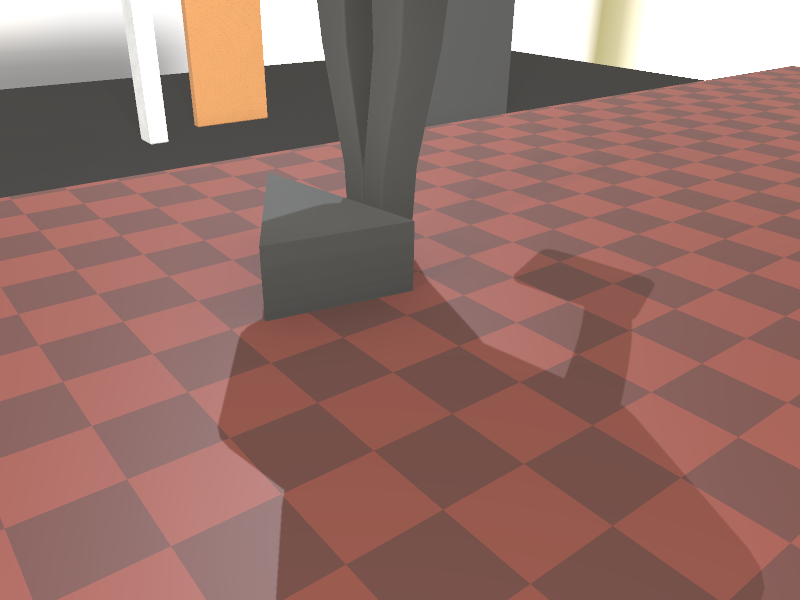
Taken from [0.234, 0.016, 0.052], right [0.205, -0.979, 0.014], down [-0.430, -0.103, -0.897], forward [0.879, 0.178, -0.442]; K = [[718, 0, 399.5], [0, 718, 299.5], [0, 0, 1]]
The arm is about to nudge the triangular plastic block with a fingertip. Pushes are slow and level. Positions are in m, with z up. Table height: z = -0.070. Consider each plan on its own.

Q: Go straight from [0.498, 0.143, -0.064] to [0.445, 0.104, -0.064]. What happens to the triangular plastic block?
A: It slides, and turns counterclockwise by about 10° (seen from above).

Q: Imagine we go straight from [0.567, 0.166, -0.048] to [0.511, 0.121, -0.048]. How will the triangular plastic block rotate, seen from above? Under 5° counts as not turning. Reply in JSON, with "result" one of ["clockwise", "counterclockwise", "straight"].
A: {"result": "straight"}

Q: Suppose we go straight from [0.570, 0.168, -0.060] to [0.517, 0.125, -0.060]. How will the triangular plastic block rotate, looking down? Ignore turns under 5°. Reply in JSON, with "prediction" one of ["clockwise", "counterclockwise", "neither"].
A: {"prediction": "neither"}
